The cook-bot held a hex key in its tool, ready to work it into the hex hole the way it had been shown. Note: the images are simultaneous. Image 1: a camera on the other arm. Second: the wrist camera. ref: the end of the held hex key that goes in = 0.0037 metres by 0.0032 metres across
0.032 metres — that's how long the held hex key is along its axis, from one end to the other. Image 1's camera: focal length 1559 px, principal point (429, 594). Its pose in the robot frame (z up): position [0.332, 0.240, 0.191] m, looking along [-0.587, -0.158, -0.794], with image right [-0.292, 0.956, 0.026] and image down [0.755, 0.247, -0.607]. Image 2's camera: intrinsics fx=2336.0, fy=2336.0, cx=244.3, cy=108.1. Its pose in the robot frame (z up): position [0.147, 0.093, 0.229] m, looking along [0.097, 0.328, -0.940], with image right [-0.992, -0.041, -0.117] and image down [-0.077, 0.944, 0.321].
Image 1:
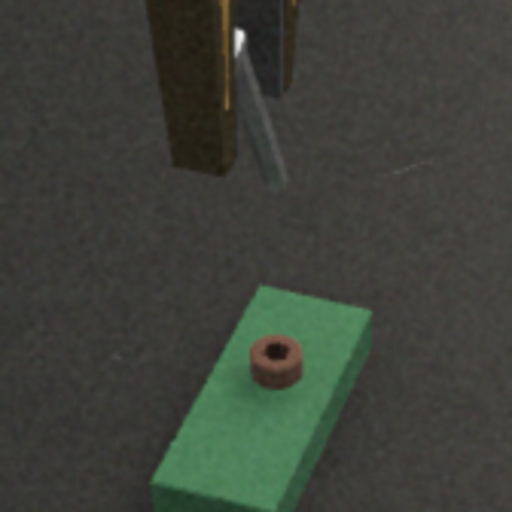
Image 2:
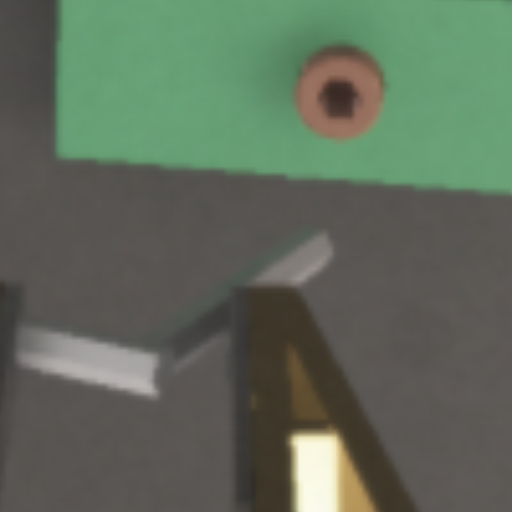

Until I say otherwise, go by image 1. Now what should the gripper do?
Swing the hex key's back end 9° right and 18° to the far side, pivoting on its tip. Shift the hex key 2 mm left. Then push it straight in.
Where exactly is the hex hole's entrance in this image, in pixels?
(275, 351)
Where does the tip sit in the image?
(277, 182)
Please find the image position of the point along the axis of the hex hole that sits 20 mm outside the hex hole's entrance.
(268, 255)
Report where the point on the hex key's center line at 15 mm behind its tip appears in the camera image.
(255, 119)
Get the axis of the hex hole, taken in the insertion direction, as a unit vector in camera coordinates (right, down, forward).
[-0.03, 0.61, 0.79]
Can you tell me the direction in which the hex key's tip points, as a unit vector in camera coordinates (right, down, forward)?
[0.11, 0.32, 0.94]
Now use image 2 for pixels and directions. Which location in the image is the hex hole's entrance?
(338, 99)
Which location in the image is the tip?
(314, 245)
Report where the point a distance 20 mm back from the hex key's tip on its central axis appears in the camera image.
(204, 322)
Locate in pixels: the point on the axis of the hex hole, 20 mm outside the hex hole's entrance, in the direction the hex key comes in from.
(320, 170)
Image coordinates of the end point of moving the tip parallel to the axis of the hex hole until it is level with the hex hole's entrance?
(344, 117)
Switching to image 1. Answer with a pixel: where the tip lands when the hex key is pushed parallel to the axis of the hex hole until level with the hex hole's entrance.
(287, 350)
